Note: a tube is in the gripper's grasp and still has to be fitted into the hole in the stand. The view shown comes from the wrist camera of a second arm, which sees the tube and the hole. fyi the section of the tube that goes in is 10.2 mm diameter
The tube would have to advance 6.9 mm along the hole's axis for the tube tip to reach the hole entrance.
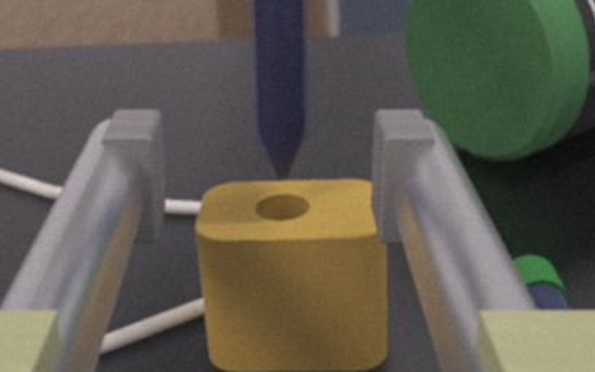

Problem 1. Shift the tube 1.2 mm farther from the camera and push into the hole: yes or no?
No. Swing the tube's top 2° left, pivoting on its tip. Then make that move, and push it straight in.

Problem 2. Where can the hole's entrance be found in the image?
(282,207)

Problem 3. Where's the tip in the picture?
(282,178)

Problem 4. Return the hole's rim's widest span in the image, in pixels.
56

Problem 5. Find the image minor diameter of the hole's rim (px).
26

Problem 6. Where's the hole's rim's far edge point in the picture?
(281,194)

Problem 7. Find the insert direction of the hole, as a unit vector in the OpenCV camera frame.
[0.06, 0.90, 0.44]

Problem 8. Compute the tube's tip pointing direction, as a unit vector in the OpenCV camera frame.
[0.03, 0.90, 0.43]

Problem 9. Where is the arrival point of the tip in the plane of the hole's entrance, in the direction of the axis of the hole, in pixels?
(284,210)

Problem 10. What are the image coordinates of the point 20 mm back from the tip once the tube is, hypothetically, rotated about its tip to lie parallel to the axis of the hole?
(276,81)

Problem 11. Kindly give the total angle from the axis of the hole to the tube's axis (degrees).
2
